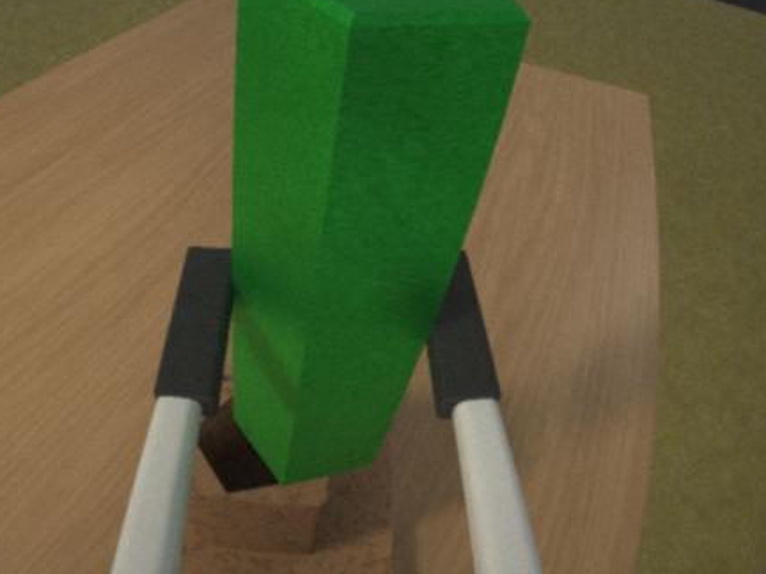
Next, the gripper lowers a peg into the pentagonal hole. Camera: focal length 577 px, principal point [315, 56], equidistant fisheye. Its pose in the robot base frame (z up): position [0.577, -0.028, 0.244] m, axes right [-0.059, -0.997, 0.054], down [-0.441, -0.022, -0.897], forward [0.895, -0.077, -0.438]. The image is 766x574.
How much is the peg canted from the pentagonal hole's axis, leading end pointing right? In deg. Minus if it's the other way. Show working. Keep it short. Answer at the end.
Leading end at [309, 426]
50 mm back along its center line: [330, 320]
If it were straight, that would be at [320, 317]
The difference has a component of 9.7 px right
At about 4.88 px/mm, that's 9.7 / 4.88 = 2.0 mm
Its top leans asin(2.0 / 50) = 2° that way, so its leading end points left
=> -2
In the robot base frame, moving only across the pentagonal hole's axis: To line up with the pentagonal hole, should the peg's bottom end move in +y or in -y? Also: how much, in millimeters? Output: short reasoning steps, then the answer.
Move right ≈ -15.1 mm, along [-0.04, -1.00, 0.00]
Move away from the camera ≈ 7.7 mm, along [1.00, -0.04, 0.00]
y: -15.1 × -1.0 + 7.7 × -0.04 = 14.8 mm
=> 14.8 mm +y
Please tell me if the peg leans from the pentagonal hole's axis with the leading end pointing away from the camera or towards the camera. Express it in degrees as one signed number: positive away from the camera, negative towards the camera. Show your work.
If it were straight, the peg would be seen about 27° from end-on
It's seen about 27° from end-on
Its top leans 27 - 27 = 0°
=> 0
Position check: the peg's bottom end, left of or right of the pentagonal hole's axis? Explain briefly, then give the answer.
Leading end at [309, 426], pentagonal hole at [256, 439]
Gap along the axis ≈ 26.0 mm
Pushed straight in, it lands at [305, 462]
Its miss has a component of 49.9 px right
Scale that way ≈ 3.3 px/mm
Offset = 49.9 / 3.3 = 15.1 mm
=> right
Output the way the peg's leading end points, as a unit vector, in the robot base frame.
[0.02, 0.04, -1.00]
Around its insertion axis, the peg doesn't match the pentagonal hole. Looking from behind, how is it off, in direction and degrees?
Counter-clockwise by 2°
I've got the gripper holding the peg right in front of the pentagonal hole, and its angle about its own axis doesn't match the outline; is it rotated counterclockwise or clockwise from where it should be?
It's rotated 2° counterclockwise from where it should be.
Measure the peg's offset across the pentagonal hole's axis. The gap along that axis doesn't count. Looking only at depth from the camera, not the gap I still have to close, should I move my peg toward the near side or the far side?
Toward the far side.
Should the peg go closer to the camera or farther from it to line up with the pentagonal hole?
Farther
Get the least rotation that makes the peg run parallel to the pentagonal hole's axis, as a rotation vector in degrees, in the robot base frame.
[-2, 1, 0]
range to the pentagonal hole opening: 19.1 cm
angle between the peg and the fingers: 90 deg
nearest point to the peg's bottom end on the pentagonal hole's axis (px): [254, 400]
